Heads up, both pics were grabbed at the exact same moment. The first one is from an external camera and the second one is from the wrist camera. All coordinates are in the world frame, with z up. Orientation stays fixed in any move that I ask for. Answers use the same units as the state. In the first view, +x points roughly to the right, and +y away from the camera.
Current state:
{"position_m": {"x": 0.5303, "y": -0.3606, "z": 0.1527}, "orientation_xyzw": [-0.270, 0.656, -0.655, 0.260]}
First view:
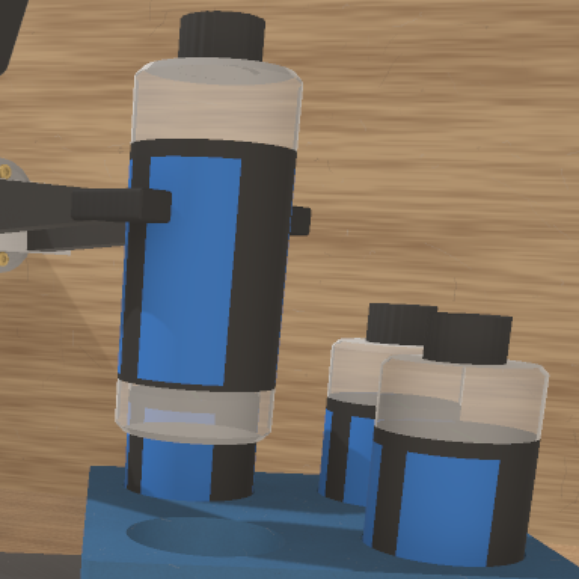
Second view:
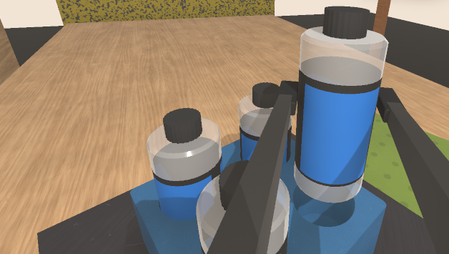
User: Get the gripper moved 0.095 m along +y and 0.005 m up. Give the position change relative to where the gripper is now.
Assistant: {"x": 0.0000, "y": 0.0950, "z": 0.0050}
